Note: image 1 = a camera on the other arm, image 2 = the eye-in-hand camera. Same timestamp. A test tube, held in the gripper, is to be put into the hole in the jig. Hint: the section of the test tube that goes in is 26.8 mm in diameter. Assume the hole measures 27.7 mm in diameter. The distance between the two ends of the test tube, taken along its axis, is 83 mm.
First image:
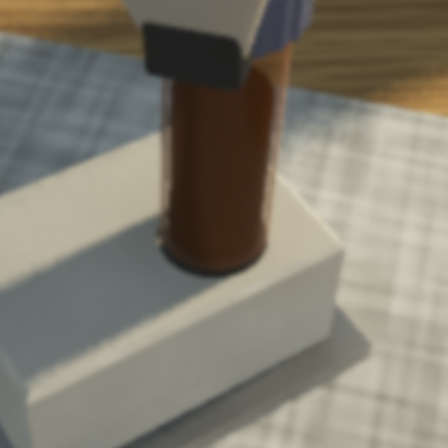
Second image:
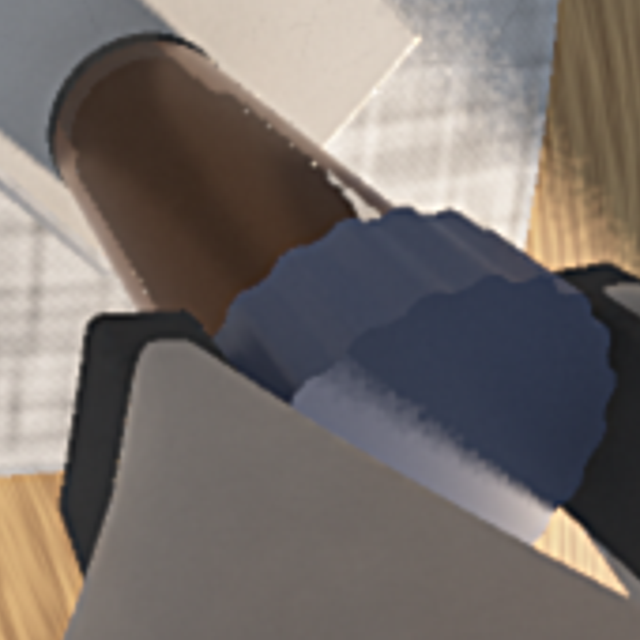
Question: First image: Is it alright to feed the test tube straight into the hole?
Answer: Yes. It's lined up and straight, so guide it straight in.
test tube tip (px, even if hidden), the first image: (214, 230)
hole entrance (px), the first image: (212, 234)
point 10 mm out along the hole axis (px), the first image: (214, 207)
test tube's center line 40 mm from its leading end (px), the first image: (221, 112)
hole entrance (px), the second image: (142, 126)
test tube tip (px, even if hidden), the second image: (145, 131)
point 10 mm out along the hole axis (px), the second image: (162, 149)
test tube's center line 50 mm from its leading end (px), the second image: (279, 288)
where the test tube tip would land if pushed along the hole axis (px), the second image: (142, 128)
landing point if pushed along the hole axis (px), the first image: (214, 234)
